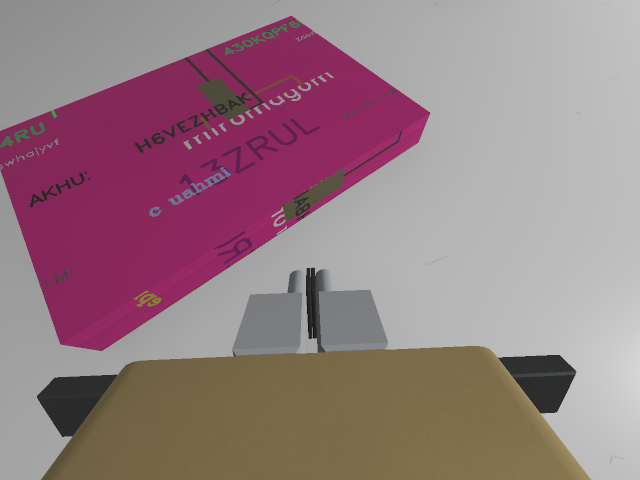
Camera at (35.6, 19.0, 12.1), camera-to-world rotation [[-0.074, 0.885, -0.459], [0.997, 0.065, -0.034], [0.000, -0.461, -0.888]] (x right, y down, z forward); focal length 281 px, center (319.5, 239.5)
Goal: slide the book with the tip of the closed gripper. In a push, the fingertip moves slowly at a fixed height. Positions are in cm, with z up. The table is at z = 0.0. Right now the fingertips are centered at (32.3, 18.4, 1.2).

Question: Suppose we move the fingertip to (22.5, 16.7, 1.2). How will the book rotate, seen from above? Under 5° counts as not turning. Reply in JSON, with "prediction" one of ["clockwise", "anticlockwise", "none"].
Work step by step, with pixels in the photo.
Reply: The push goes from (311, 291) to (295, 119).
In the photo, it goes mostly up.
The center of mass is at (221, 139).
The push's line passes right of the center of mass.
Pushing up, right of the center of mass, turns it counterclockwise.
Answer: {"prediction": "anticlockwise"}

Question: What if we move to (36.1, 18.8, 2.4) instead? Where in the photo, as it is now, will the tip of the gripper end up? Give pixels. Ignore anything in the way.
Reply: (314, 404)

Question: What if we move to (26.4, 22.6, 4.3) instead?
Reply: (429, 127)

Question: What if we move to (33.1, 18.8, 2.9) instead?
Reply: (319, 301)
